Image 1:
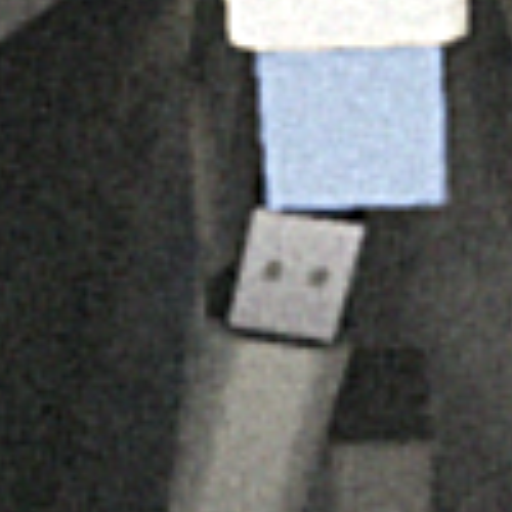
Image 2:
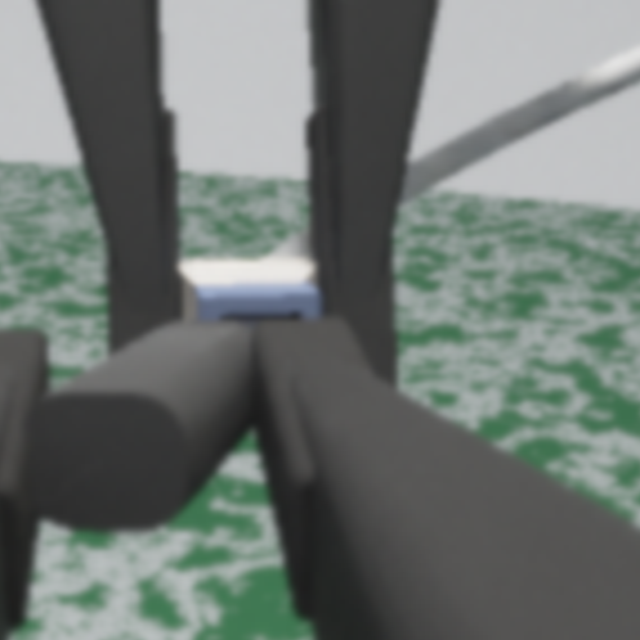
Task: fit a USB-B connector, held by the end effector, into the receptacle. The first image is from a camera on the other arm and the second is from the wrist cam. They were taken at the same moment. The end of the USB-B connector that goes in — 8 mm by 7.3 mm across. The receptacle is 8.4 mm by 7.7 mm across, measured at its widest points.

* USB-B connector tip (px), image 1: (310, 186)
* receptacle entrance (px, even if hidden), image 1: (354, 158)
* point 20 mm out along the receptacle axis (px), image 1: (361, 356)
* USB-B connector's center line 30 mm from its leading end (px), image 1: (242, 457)
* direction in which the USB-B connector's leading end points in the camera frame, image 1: [0.21, -0.88, -0.41]
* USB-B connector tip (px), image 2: (230, 356)
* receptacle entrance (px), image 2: (261, 350)
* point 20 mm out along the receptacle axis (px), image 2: (281, 385)
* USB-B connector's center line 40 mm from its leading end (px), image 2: (129, 441)
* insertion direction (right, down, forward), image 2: [-0.01, -0.17, 0.99]
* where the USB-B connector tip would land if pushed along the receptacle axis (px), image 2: (229, 352)
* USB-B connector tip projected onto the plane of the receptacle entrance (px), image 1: (309, 160)

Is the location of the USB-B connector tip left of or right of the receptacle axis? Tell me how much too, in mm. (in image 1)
left, 3.3 mm

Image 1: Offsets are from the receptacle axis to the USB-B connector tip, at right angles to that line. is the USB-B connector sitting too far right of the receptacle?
no

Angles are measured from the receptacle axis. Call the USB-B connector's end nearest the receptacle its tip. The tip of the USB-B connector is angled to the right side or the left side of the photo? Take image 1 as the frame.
It is angled to the right side.

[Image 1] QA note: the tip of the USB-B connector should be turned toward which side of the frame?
Left
